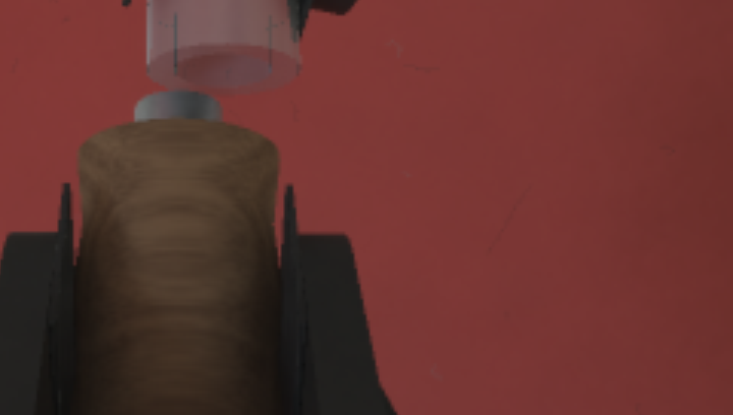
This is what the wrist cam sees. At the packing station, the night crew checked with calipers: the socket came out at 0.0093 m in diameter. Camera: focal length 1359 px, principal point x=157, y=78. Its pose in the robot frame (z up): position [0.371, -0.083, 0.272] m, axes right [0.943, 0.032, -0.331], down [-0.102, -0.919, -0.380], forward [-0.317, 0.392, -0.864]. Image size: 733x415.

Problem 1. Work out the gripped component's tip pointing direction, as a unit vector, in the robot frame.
[-0.03, 1.00, -0.03]
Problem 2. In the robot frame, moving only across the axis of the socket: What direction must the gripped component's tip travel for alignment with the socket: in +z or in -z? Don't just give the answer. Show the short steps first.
Move right ≈ 4.3 mm, along [0.95, 0.02, -0.30]
Move away from the camera ≈ -6.5 mm, along [-0.30, 0.06, -0.95]
z: 4.3 × -0.3 + -6.5 × -0.95 = 4.9 mm
=> +z
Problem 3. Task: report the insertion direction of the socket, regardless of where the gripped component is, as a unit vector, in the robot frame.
[0.00, 1.00, 0.07]
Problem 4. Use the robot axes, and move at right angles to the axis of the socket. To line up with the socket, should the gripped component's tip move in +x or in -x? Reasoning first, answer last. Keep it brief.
Move right ≈ 4.3 mm, along [0.95, 0.02, -0.30]
Move away from the camera ≈ -6.5 mm, along [-0.30, 0.06, -0.95]
x: 4.3 × 0.95 + -6.5 × -0.3 = 6.0 mm
=> +x
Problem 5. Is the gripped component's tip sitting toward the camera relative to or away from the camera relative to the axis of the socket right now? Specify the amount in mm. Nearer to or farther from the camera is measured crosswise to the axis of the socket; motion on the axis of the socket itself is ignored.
Away, 6.5 mm
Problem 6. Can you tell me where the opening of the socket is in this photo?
x=223, y=70
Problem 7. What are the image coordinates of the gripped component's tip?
x=179, y=107
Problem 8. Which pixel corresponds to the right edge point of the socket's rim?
x=272, y=70
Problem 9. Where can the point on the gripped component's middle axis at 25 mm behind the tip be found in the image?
x=177, y=358
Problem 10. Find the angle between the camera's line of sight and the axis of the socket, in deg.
70°
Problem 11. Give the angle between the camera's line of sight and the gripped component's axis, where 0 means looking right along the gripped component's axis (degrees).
66°
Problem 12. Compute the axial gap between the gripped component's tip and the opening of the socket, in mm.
1.5 mm
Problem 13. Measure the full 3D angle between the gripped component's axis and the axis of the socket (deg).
6°
